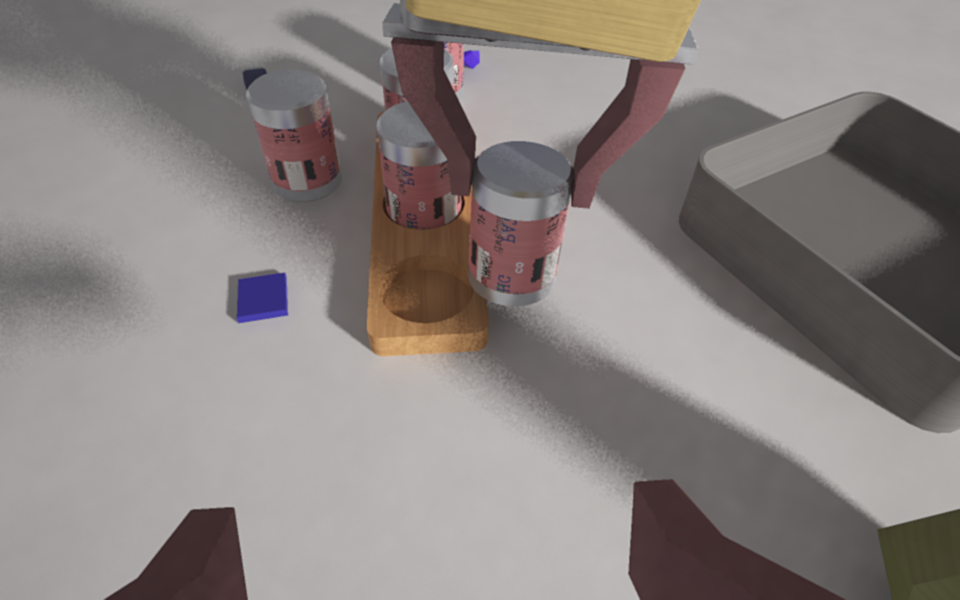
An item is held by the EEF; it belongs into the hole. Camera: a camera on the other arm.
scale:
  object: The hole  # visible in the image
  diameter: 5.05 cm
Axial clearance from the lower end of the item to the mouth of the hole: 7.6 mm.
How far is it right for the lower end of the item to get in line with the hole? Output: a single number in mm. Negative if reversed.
-45
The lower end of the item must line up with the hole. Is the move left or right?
left
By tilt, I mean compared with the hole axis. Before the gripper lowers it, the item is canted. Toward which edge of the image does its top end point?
Right
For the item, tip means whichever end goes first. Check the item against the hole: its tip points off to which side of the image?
Left
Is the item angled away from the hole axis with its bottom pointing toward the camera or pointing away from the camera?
toward
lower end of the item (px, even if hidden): (511, 278)
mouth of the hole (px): (426, 287)
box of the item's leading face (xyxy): [471, 252, 550, 306]
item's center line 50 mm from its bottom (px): (520, 199)
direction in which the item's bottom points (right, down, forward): [-0.05, 0.71, 0.70]
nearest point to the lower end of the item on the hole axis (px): (426, 277)
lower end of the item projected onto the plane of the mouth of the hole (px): (510, 288)
